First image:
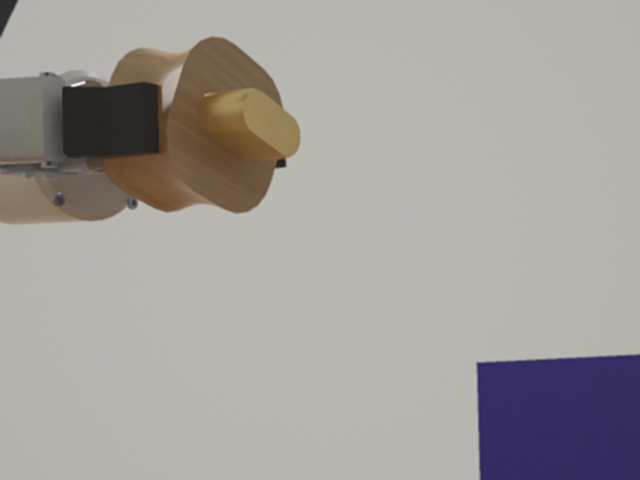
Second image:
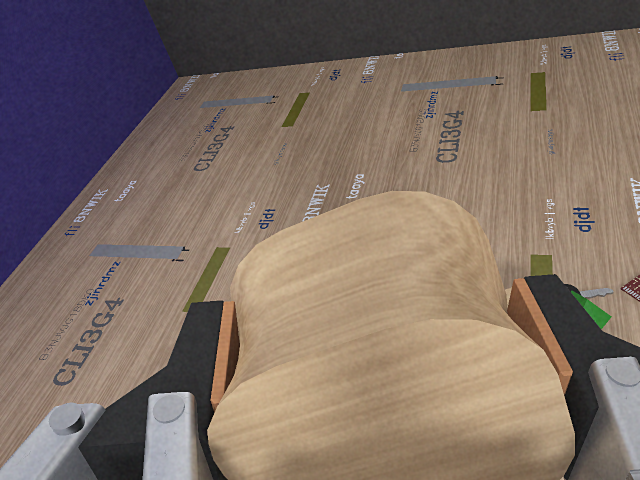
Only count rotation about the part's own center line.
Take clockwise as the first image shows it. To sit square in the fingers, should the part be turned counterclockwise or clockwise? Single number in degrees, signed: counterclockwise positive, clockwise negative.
20
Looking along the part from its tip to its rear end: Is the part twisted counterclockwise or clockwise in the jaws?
Clockwise
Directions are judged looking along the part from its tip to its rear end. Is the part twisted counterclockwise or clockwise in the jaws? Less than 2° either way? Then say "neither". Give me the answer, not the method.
Clockwise
